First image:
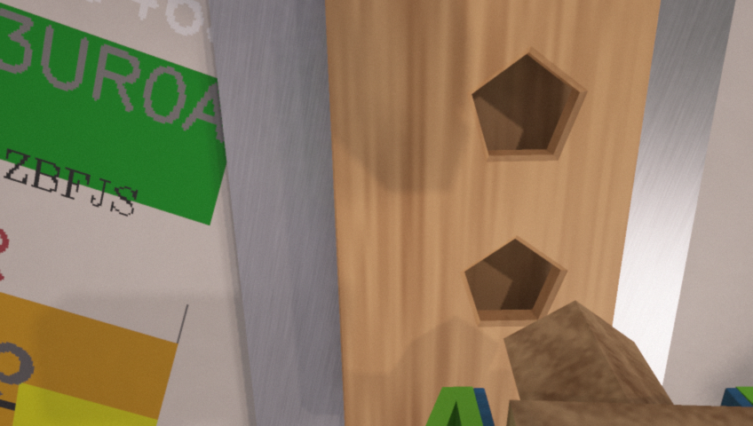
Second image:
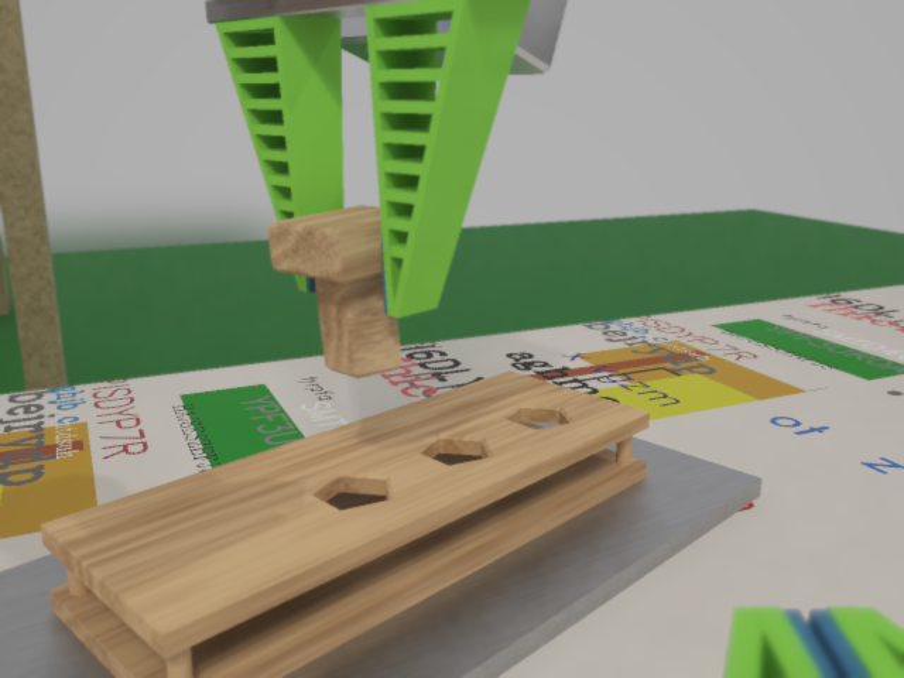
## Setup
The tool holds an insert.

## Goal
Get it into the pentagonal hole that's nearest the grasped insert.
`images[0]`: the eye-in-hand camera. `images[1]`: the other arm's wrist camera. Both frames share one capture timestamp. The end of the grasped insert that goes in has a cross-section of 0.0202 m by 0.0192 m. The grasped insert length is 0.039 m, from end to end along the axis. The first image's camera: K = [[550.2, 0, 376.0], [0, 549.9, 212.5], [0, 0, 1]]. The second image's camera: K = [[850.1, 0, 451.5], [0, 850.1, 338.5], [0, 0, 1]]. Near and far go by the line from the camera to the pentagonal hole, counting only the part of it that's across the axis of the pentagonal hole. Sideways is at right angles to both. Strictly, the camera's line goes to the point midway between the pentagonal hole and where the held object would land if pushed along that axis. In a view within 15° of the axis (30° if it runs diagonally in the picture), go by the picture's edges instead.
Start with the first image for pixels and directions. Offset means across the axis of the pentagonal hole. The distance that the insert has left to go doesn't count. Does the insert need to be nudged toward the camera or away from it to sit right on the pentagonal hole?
Away from it
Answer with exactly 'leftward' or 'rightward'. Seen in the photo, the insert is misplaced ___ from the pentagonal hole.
rightward
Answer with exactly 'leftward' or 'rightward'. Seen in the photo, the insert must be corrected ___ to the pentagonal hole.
leftward
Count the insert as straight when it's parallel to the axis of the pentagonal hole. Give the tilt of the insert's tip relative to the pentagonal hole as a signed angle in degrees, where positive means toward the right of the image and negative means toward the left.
+4°
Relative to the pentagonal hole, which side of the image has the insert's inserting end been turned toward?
Right
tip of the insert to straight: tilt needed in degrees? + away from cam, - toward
+2°
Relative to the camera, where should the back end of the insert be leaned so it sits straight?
Toward the camera
